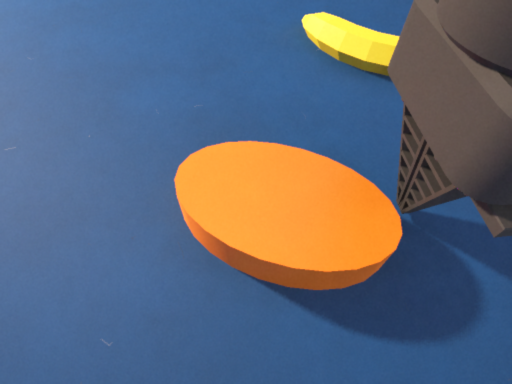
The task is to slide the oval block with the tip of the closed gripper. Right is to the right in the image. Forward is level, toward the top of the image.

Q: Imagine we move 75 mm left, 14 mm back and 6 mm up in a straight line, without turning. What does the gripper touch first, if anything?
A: The oval block
